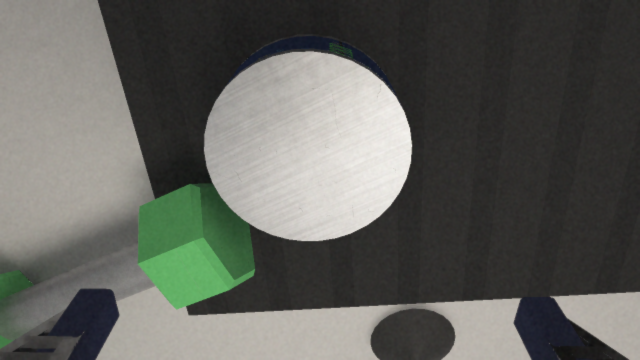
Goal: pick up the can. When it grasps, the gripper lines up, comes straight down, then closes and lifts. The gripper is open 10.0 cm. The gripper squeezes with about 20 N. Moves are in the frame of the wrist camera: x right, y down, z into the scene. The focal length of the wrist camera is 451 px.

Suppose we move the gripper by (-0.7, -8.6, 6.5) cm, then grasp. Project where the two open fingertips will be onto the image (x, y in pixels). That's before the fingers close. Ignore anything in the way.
(173, 38) and (426, 44)

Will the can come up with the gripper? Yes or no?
No

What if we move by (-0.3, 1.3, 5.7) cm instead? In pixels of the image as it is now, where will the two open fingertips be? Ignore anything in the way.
(177, 294) and (442, 299)

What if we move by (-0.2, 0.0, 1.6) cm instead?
(135, 287) and (483, 293)

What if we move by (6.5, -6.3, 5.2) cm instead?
(360, 91) and (632, 96)

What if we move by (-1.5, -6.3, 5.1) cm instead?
(139, 91) and (413, 96)
